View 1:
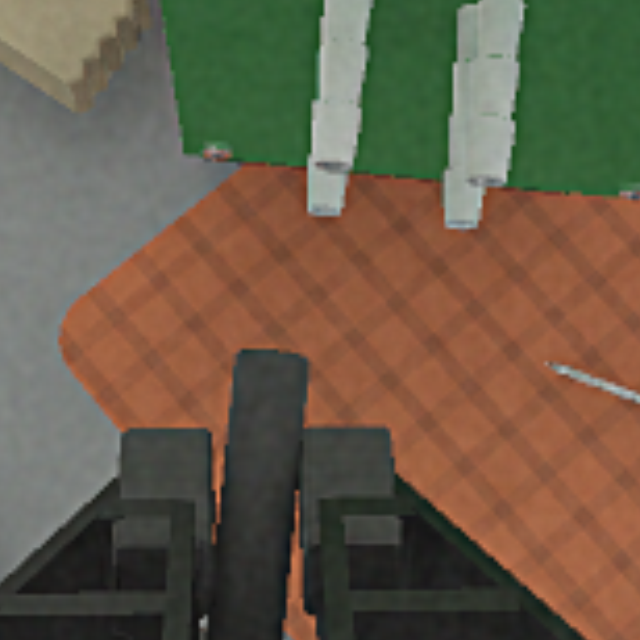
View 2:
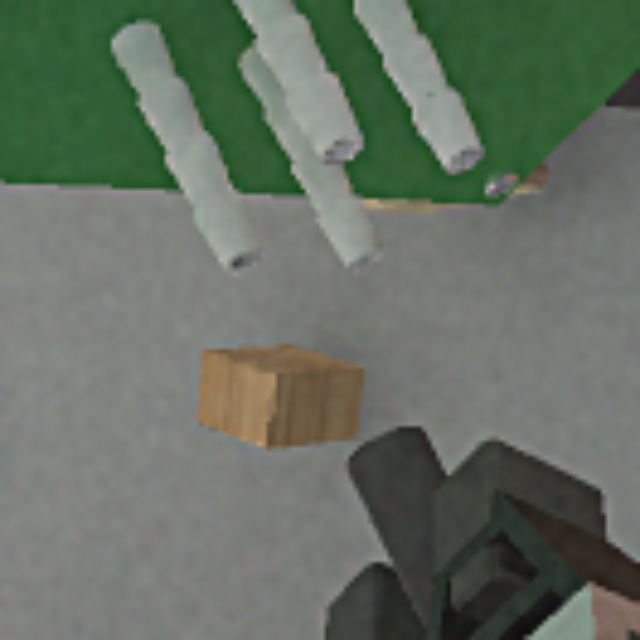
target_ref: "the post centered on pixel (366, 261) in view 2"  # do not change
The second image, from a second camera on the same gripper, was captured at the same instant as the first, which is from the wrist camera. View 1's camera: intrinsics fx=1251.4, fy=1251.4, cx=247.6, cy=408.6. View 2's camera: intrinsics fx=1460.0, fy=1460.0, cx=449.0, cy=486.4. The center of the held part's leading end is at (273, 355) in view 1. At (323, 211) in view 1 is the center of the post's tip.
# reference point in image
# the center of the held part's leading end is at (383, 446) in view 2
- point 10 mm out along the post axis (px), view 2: (412, 350)
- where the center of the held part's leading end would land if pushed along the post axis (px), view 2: (303, 286)
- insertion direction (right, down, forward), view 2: [-0.44, -0.86, 0.26]
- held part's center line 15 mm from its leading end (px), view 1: (258, 500)
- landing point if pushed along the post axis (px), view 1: (289, 193)
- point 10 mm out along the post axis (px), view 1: (315, 300)
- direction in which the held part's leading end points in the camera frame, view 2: [-0.44, -0.86, 0.26]
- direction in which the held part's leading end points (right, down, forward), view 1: [0.10, -0.99, 0.13]
